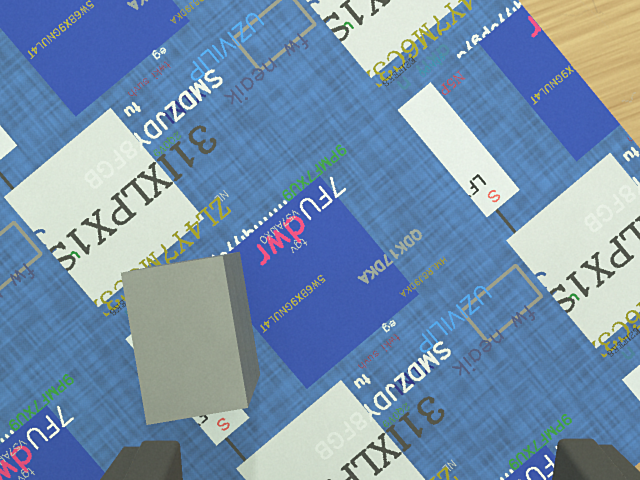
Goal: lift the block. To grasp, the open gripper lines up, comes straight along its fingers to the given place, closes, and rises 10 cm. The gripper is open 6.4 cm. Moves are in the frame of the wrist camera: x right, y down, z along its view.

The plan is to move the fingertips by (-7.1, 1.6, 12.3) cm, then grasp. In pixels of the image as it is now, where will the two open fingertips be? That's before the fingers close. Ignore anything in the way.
(92, 373) and (246, 373)

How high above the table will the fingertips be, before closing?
2.4 cm

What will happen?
A finger hits the block on the way in.

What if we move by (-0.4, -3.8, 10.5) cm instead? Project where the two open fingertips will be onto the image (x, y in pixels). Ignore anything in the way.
(246, 243) and (414, 244)
